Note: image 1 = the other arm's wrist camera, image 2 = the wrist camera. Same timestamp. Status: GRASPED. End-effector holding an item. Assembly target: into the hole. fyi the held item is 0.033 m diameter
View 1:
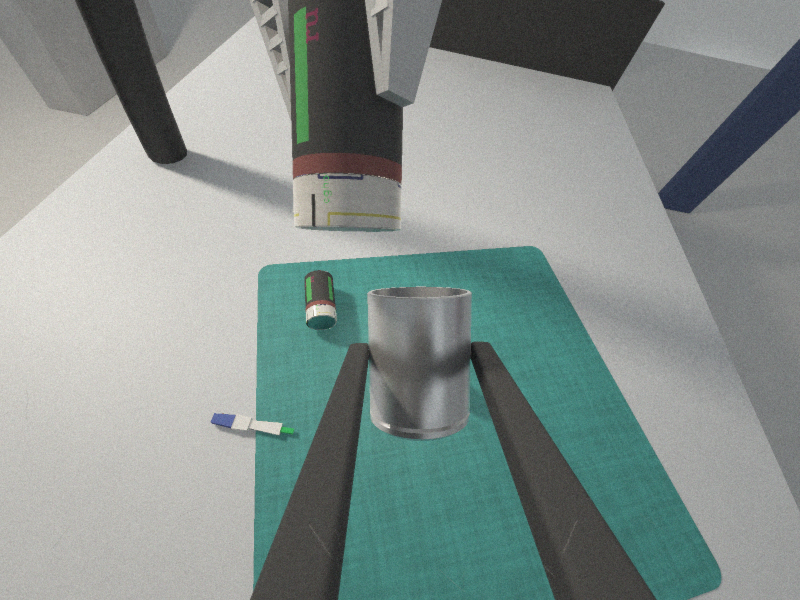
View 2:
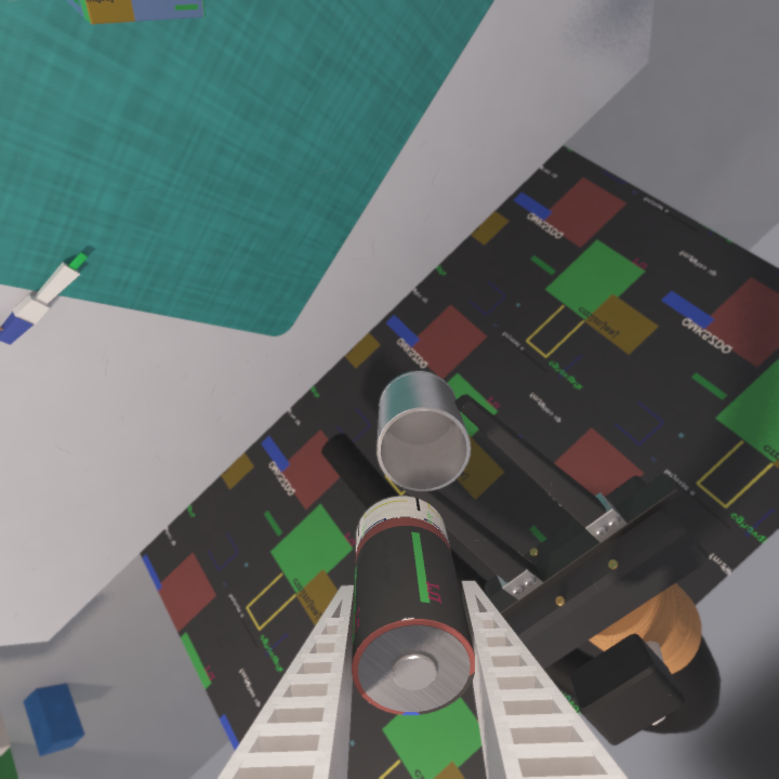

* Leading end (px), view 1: (348, 229)
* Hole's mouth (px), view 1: (419, 291)
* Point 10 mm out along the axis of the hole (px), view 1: (419, 263)
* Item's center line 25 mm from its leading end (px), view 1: (348, 146)
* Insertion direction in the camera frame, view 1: [0.01, 0.99, 0.13]
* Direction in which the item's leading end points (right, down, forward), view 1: [-0.02, 0.99, 0.16]
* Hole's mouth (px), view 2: (423, 451)
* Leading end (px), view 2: (401, 534)
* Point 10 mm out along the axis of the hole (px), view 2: (425, 462)
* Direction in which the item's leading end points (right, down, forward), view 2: [-0.04, -0.33, 0.94]
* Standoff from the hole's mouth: 21.1 mm
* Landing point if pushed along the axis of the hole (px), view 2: (400, 504)
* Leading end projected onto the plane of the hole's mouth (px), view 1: (350, 295)

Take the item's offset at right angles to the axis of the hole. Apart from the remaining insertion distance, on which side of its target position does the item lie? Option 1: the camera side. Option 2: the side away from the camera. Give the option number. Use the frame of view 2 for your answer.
2

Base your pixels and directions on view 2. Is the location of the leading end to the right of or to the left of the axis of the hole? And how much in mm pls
11.0 mm left

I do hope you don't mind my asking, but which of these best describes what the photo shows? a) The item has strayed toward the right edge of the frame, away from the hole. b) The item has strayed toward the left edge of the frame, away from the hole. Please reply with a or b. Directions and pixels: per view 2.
b

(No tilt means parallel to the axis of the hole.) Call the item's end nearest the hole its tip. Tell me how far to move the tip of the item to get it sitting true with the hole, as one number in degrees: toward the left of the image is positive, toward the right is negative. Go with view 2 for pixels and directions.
-2°

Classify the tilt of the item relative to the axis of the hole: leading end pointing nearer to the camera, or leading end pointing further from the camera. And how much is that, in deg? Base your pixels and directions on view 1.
1° further

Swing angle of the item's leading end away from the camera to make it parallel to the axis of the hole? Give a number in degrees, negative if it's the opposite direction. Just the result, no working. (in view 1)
-1
